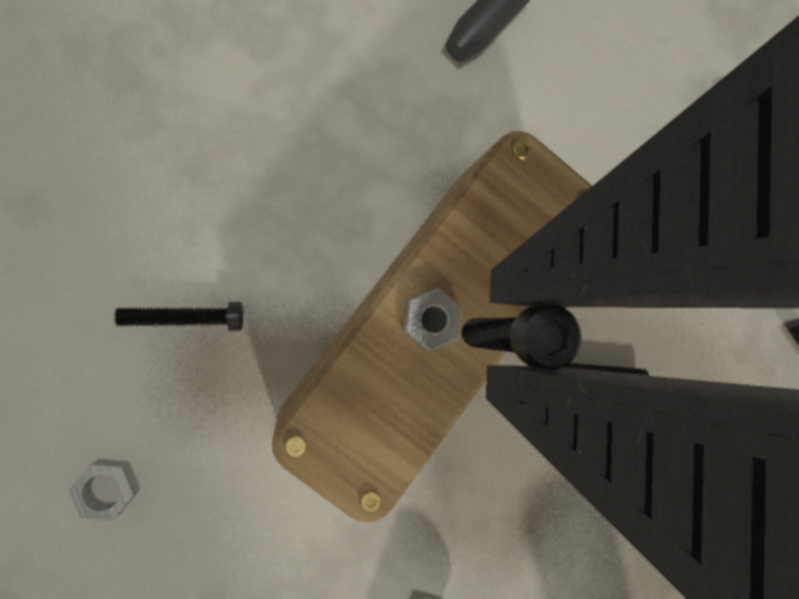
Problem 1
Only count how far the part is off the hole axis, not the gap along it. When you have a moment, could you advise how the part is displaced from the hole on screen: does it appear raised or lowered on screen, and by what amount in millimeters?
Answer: Lowered, 2 mm
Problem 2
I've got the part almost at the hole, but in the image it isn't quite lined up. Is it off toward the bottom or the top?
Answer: bottom
